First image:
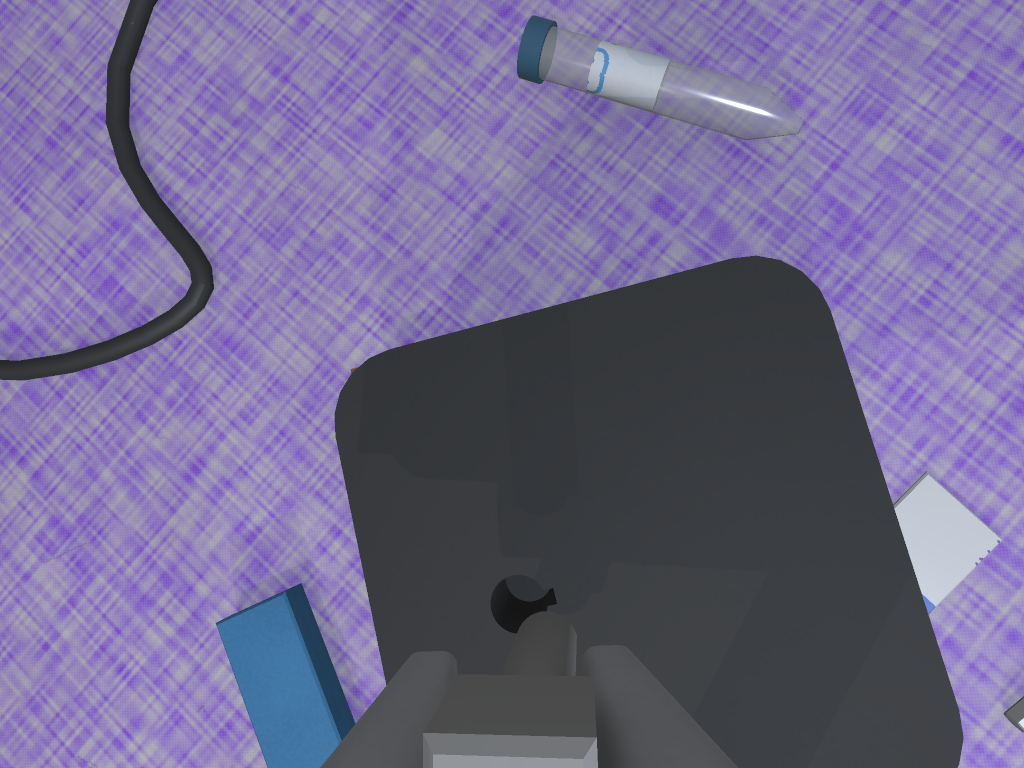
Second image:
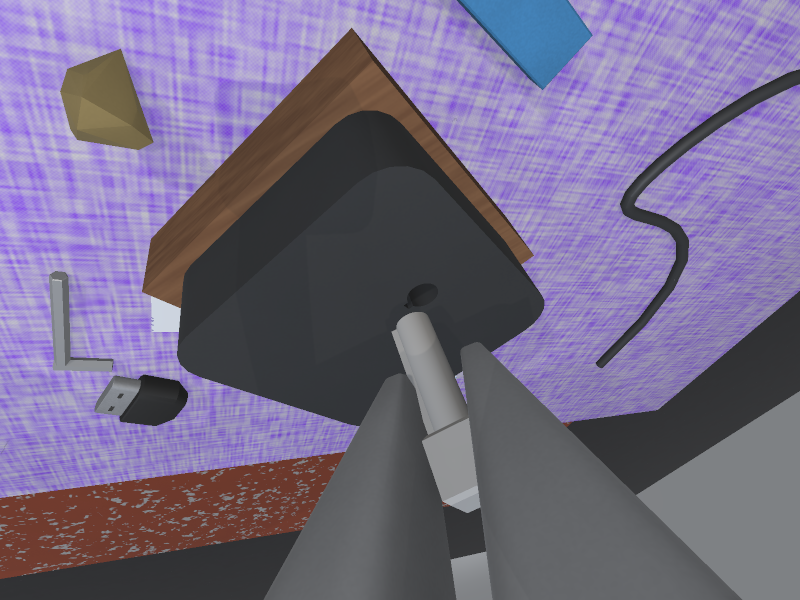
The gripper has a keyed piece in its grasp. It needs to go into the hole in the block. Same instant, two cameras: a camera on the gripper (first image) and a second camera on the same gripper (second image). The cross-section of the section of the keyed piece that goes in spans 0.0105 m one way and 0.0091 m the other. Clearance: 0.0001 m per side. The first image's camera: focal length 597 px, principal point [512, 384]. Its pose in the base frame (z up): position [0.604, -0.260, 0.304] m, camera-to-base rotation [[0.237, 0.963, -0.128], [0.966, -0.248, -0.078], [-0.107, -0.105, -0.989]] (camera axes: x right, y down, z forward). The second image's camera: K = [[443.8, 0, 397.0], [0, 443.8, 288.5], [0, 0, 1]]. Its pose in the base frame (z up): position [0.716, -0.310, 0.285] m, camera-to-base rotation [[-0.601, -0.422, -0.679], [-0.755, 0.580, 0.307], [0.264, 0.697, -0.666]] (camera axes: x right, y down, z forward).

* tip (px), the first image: [546, 643]
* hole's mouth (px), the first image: [518, 604]
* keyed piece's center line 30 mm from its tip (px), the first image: [528, 736]
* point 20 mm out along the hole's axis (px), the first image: [503, 644]
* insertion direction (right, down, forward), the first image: [0.11, 0.10, 0.99]
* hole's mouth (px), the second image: [422, 295]
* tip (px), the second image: [412, 323]
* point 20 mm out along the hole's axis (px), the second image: [446, 351]
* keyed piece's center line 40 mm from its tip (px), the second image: [471, 469]
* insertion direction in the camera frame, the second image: [-0.26, -0.70, 0.67]
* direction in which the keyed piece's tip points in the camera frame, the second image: [-0.28, -0.71, 0.65]
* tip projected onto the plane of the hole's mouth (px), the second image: [402, 297]
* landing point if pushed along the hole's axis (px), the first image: [549, 624]

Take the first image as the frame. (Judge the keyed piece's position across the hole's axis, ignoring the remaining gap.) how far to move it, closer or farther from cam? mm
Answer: closer, 1.6 mm

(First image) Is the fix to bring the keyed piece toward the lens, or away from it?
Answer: Toward the lens, 1.6 mm.

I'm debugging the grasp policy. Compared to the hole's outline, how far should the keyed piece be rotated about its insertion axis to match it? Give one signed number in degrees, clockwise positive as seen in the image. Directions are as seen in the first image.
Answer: -12°

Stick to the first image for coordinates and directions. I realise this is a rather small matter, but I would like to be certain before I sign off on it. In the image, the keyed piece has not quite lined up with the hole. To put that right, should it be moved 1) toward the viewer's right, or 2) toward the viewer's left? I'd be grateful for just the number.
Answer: 2

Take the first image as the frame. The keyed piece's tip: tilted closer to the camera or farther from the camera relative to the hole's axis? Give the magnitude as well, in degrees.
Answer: farther, 1°

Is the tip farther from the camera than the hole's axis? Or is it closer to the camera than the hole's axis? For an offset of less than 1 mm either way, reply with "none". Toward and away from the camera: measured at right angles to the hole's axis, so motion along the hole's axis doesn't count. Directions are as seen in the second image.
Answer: closer

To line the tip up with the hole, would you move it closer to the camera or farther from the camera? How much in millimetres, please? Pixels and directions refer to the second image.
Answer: farther, 2.2 mm
